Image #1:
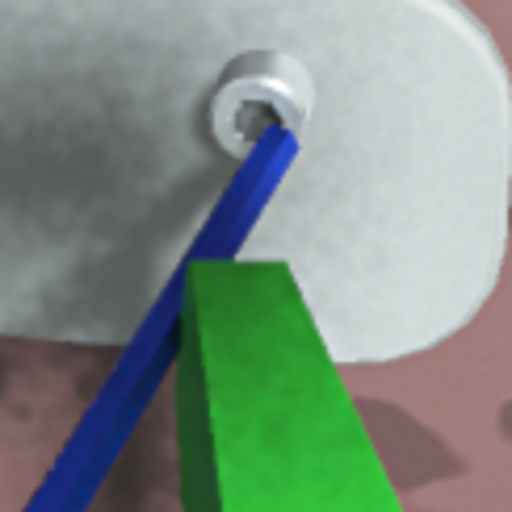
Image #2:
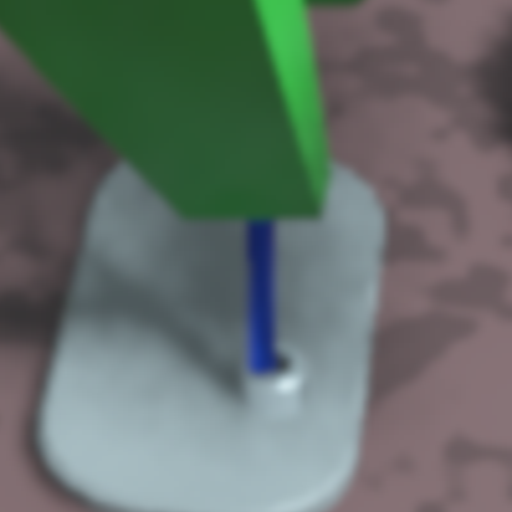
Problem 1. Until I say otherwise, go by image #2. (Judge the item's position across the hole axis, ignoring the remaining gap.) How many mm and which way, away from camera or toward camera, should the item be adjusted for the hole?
1.5 mm away from the camera.
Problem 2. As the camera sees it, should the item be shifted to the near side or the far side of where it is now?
the far side
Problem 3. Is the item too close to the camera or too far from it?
Too close
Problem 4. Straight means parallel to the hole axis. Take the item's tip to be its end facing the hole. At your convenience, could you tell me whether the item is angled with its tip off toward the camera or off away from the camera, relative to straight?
Toward
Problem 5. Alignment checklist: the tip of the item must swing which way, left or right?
left
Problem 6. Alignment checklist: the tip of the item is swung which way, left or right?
right
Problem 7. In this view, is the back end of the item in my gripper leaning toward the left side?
Yes
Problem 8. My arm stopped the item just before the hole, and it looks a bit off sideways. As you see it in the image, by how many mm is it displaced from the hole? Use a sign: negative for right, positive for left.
+1.3 mm
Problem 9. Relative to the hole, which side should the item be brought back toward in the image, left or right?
Right
